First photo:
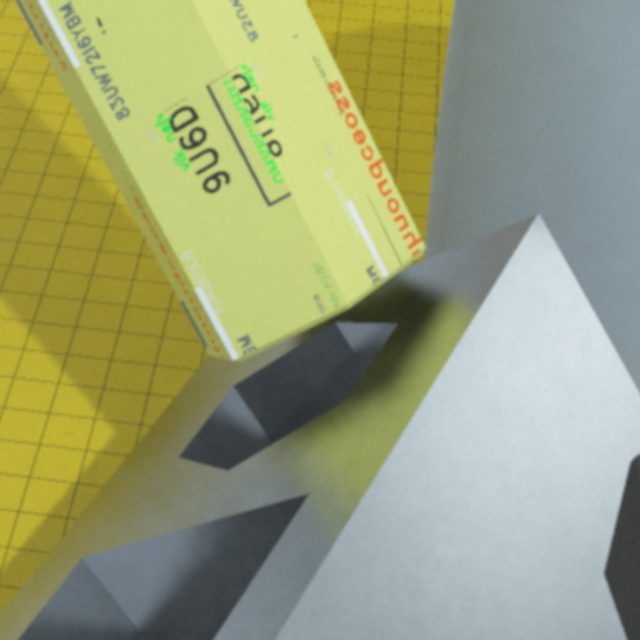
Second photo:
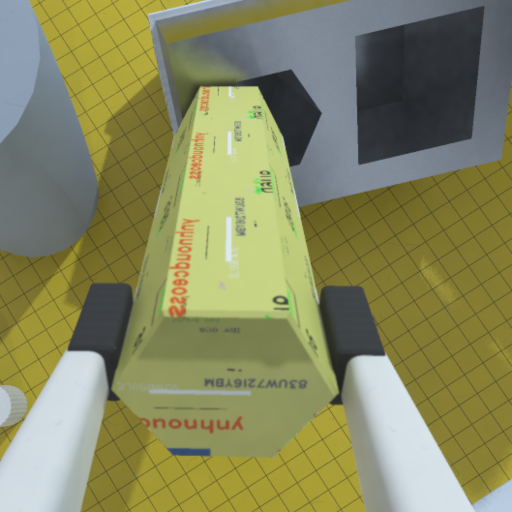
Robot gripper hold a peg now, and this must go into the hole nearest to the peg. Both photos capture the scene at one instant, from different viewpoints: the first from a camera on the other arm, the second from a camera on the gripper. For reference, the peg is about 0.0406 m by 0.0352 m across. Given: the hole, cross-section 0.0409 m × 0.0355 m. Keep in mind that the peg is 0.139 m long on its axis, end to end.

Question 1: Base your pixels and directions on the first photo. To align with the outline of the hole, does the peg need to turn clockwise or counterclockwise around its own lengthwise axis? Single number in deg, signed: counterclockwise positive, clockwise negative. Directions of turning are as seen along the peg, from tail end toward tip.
10
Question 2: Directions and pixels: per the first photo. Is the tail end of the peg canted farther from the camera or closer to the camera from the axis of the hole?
Farther
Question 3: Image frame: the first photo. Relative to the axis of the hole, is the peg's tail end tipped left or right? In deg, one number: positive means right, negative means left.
6
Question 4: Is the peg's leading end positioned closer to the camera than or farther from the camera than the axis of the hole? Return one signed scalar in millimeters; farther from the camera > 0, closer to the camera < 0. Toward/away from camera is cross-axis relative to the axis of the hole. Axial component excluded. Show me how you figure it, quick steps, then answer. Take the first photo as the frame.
The first photo: tip at (315, 307), hole at (284, 392)
The second photo: tip at (228, 136), hole at (269, 125)
Let g be the gap along the axis, d the offset away from the first photo's camera, and s the offset to the right in the first photo
s ≈ 11.5 mm
In the first photo it looks 8.5 mm out along the axis: 0.95 g + 0.31 d - 0.01 s = 8.5
In the second photo it looks -13.7 mm across the axis (right is positive): -0.99 d - 0.13 s = -13.7
Solving: g = 5.0 mm, d = 12.3 mm
So: 12.3
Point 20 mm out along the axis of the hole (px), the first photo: (214, 289)
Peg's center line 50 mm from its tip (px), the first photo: (166, 21)
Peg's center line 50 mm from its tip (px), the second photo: (227, 191)
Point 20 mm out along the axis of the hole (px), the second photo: (282, 140)
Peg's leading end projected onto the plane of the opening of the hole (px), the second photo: (226, 132)
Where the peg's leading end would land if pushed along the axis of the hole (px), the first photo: (331, 332)
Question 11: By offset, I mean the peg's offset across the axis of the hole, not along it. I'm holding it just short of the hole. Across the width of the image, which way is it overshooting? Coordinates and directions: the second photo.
To the left.
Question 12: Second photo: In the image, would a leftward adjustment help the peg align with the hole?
No
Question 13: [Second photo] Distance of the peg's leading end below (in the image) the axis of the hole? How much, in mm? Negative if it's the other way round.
2.2
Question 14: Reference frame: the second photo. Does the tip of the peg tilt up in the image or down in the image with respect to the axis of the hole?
Up
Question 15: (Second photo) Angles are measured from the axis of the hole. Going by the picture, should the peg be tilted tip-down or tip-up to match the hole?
tip-down
